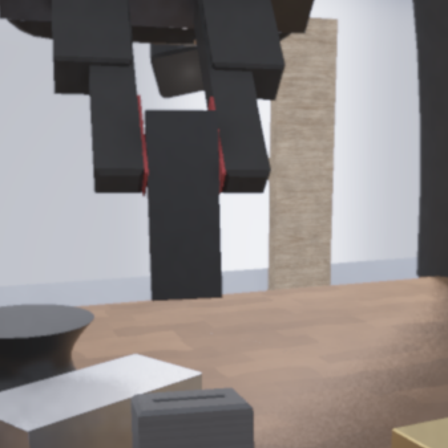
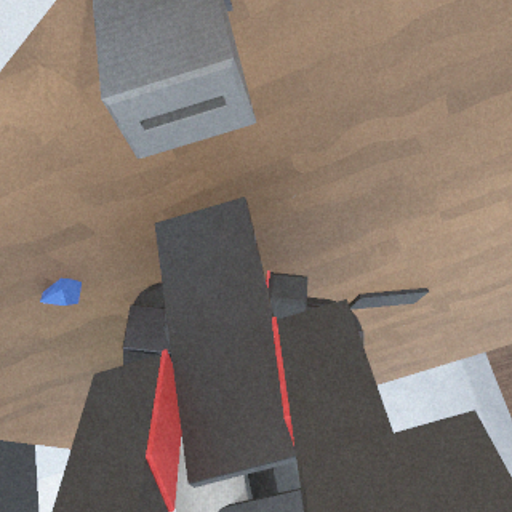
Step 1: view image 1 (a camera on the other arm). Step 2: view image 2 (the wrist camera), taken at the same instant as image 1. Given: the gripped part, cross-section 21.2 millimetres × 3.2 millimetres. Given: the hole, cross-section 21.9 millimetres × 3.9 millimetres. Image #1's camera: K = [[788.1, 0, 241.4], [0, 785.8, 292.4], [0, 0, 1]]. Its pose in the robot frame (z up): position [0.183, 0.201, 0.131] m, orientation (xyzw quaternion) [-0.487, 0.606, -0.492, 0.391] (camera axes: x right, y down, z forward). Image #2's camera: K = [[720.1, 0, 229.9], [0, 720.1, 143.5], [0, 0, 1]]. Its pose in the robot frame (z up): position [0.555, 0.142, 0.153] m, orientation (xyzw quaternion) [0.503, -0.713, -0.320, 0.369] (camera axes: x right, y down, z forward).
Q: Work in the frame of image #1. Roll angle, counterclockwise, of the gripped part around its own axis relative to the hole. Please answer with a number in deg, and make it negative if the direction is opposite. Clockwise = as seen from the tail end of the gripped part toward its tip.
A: 0

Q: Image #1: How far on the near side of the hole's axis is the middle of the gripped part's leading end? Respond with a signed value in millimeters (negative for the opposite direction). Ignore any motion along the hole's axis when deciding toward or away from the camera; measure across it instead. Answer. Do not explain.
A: 0.1

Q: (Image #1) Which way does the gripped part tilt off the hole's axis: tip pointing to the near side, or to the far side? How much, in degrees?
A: 0°
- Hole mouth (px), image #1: (189, 398)
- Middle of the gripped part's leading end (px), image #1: (187, 299)
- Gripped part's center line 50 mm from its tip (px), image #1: (181, 129)
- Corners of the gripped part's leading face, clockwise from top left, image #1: (150, 300), (220, 297), (222, 298), (152, 301)
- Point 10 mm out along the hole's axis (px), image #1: (188, 365)
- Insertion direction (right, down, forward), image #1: [0.02, 1.00, 0.09]
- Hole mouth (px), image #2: (183, 114)
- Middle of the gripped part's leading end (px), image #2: (201, 213)
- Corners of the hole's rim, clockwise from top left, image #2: (139, 122), (222, 96), (226, 106), (144, 131)
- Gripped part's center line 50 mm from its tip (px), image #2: (241, 439)
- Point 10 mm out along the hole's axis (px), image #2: (188, 144)
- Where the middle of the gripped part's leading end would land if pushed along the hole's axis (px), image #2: (183, 114)
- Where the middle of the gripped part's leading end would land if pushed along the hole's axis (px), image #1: (189, 398)

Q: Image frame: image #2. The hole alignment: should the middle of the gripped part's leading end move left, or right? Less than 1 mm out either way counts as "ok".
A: ok

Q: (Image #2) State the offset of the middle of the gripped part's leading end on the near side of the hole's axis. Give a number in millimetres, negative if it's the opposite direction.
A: -0.1
